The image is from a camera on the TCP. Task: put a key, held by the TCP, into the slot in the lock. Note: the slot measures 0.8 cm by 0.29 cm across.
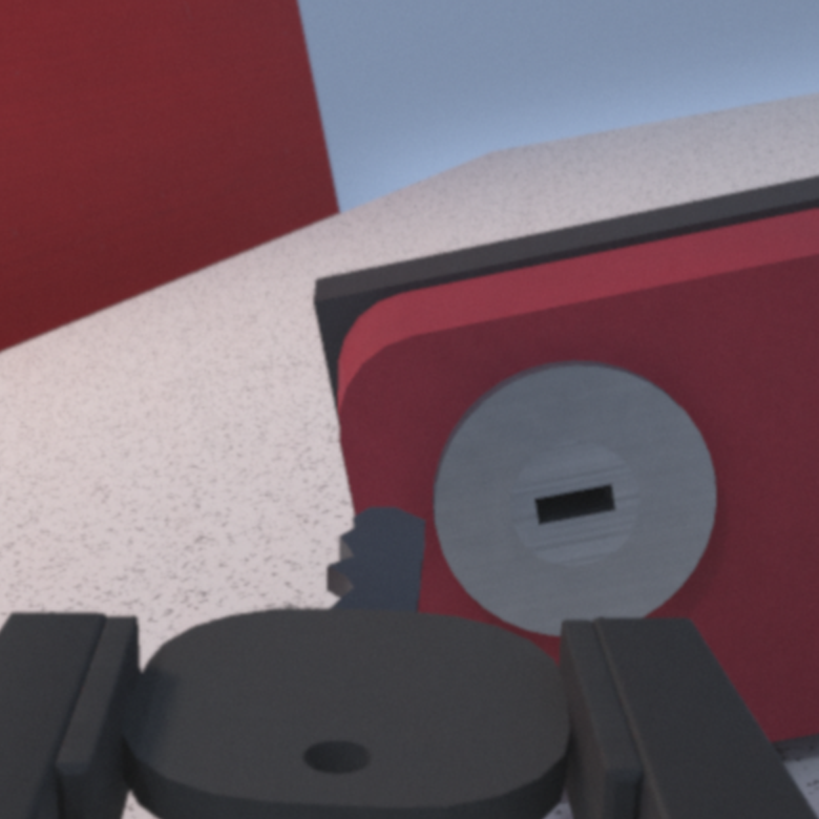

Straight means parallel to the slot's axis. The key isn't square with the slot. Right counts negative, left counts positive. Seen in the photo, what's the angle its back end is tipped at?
6°
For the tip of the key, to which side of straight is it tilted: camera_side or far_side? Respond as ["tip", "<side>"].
["tip", "camera_side"]
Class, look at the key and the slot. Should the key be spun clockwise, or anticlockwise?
anticlockwise
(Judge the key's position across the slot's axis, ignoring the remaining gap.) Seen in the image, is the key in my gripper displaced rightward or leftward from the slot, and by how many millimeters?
Leftward, 17.2 mm
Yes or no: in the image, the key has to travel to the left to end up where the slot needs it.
No
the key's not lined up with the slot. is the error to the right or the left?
to the left
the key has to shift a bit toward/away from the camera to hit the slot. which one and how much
away, 12.7 mm
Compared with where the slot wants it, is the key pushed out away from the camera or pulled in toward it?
Pulled in
